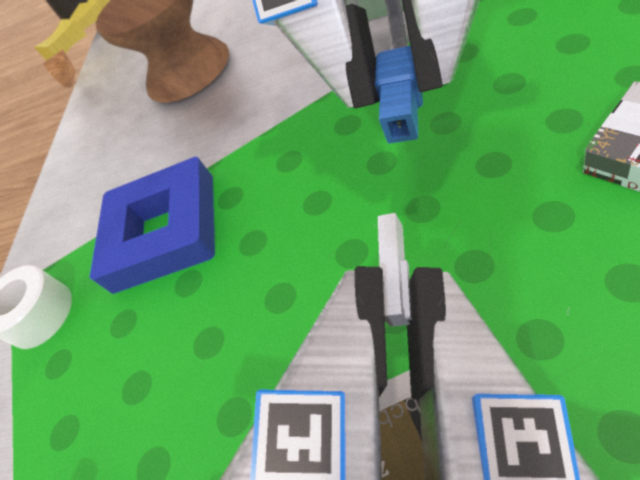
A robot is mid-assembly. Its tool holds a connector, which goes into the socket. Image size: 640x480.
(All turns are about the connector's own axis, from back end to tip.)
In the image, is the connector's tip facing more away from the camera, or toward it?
Away
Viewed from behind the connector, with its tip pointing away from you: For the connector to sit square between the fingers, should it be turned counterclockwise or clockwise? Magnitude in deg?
Clockwise, 23°
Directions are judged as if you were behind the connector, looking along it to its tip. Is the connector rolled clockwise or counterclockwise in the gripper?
Counterclockwise
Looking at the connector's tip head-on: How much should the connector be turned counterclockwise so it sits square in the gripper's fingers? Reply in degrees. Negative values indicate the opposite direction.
23
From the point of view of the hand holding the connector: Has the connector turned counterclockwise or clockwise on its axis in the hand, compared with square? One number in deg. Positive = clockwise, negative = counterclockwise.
-23
